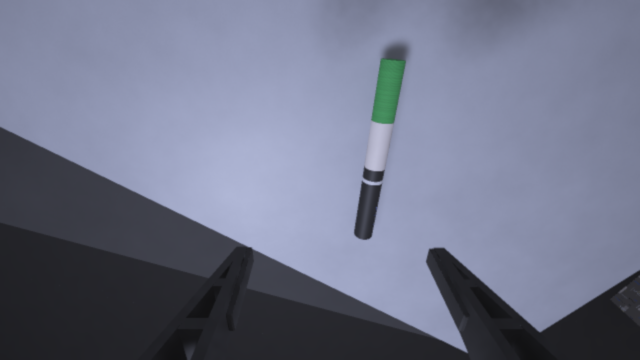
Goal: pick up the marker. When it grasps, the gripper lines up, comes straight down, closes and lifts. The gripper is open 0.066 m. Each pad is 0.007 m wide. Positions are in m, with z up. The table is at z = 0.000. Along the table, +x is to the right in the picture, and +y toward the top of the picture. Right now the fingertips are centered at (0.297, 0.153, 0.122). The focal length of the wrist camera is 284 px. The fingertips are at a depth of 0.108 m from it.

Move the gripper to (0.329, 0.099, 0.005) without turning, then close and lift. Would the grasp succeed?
Yes.
